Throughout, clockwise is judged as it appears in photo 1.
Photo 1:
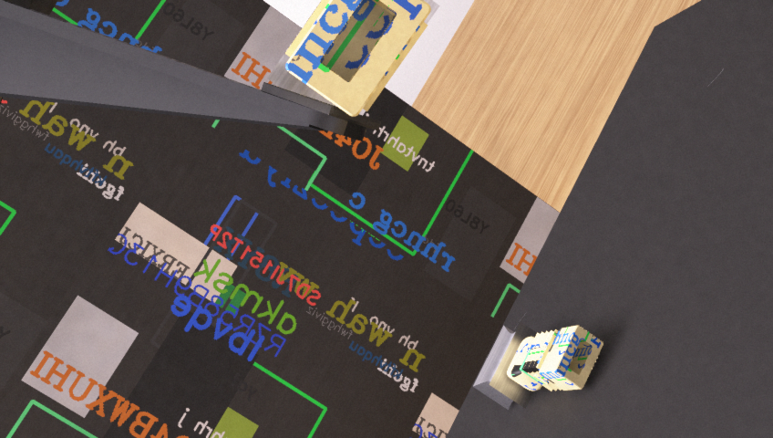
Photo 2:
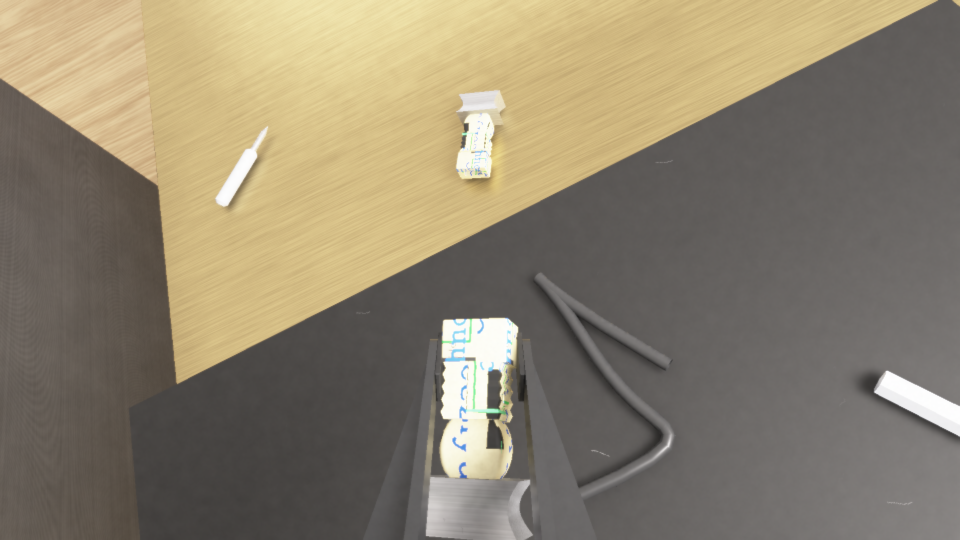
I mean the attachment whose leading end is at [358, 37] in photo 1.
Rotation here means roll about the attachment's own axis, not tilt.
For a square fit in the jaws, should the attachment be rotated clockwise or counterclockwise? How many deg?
counterclockwise, 17°

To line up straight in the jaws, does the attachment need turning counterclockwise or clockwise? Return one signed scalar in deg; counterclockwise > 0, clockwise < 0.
+17
